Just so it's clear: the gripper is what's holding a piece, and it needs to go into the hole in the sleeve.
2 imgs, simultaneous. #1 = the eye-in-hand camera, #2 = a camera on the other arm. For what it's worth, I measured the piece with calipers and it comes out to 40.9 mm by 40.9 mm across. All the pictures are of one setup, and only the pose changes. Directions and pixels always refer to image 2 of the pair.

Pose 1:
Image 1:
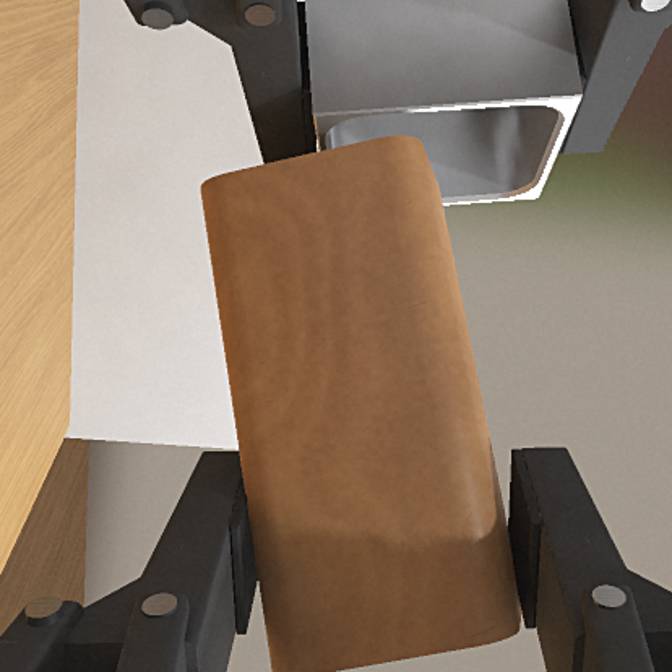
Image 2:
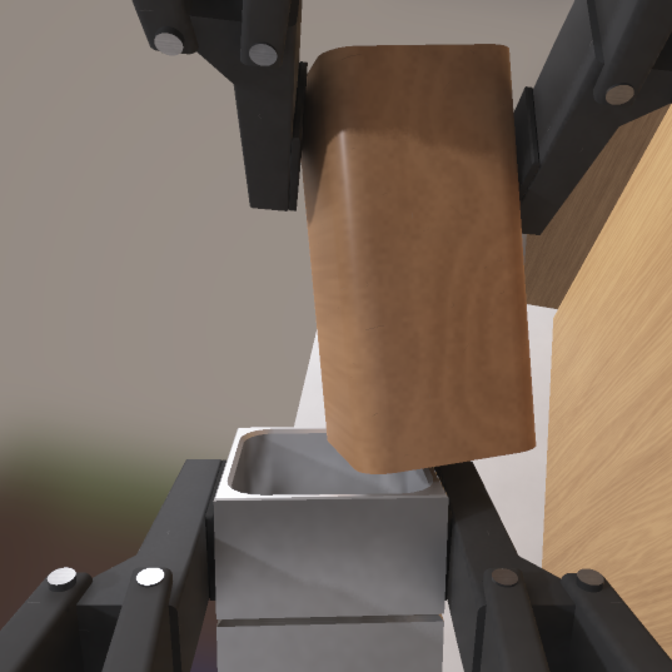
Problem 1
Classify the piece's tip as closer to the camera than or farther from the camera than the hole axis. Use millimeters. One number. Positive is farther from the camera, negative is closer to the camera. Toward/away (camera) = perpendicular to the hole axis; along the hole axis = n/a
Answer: 3
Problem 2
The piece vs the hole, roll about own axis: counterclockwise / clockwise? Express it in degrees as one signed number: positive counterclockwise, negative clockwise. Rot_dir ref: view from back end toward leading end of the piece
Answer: 11
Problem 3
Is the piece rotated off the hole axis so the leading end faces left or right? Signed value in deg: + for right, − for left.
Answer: 6
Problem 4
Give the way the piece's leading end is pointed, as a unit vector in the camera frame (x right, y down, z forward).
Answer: [0.09, 0.99, 0.09]

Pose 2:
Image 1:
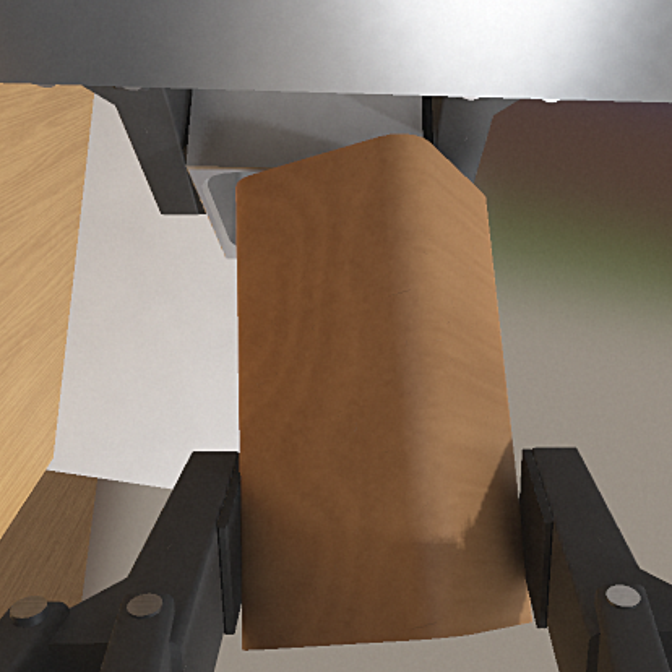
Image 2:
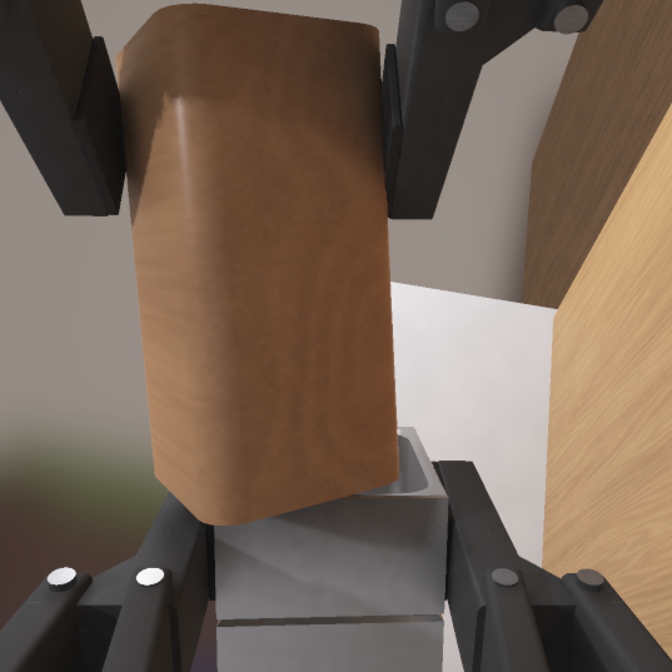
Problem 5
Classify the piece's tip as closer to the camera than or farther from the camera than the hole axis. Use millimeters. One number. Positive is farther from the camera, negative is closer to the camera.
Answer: -18
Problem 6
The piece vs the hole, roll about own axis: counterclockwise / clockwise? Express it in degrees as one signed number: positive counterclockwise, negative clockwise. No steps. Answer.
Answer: 27
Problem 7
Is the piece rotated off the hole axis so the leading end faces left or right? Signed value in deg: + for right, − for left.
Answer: 4
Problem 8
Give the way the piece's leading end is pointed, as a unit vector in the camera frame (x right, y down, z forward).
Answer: [0.05, 0.99, 0.13]

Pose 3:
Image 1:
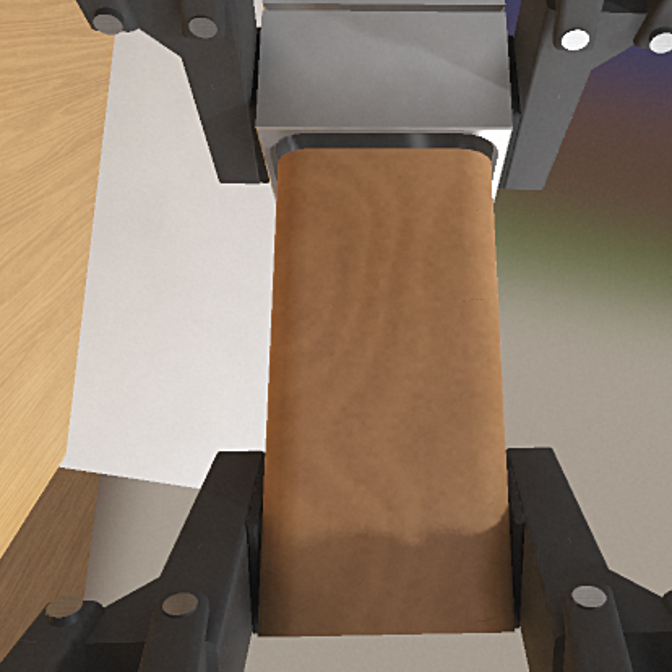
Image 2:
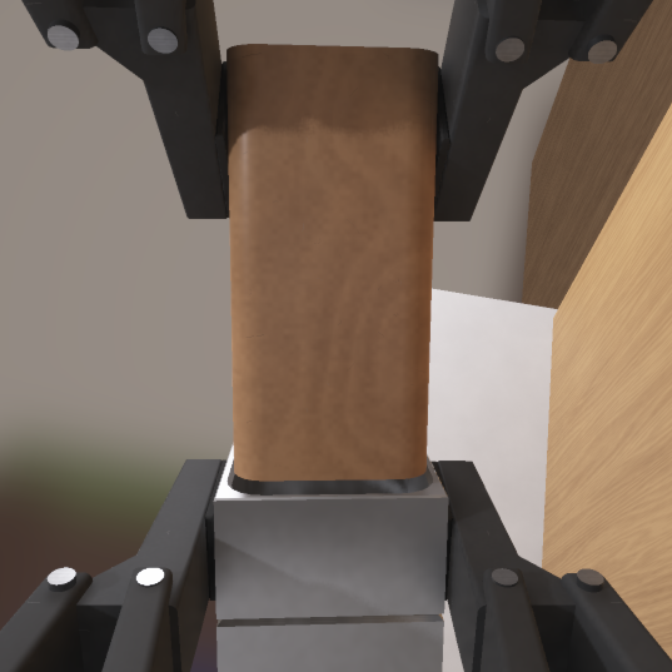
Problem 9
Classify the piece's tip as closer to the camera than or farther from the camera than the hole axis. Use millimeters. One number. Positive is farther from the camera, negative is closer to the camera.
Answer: 0
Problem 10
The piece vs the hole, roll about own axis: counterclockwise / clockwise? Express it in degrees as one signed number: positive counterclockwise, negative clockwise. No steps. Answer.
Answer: 0
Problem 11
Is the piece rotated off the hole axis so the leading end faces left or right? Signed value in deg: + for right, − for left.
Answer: 0
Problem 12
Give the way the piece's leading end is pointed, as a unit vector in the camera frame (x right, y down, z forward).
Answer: [-0.01, 0.99, 0.17]

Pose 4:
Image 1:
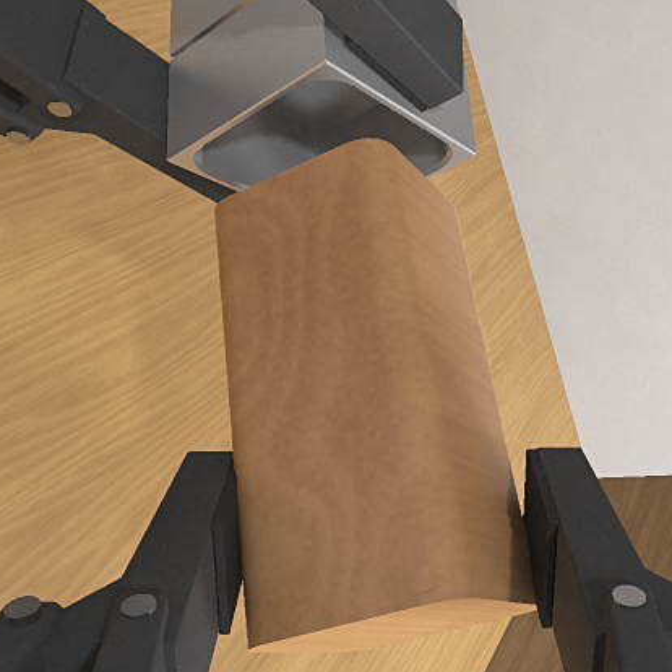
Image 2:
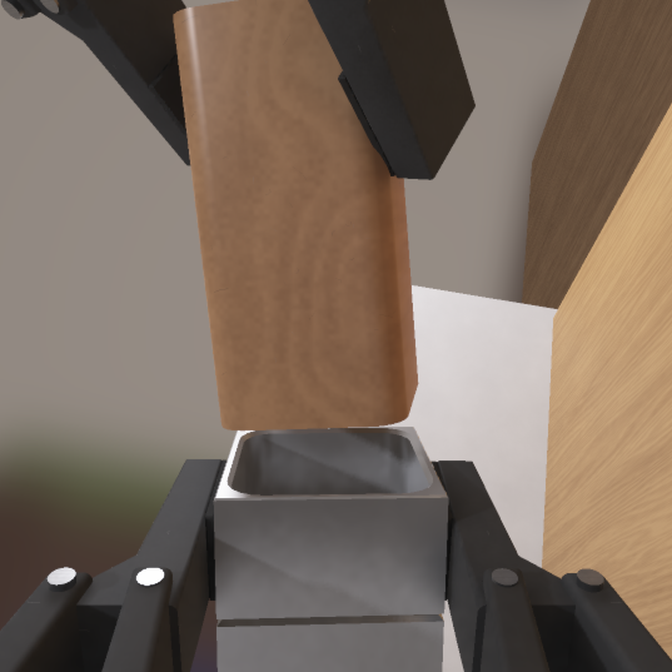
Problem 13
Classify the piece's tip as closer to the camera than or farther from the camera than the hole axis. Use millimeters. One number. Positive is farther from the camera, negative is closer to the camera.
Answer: 3
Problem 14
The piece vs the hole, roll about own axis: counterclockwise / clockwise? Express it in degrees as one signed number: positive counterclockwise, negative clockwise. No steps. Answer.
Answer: -13
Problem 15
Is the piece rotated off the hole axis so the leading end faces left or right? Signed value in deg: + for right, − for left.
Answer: 5
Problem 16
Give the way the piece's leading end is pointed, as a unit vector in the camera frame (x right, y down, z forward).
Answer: [0.08, 0.98, 0.16]
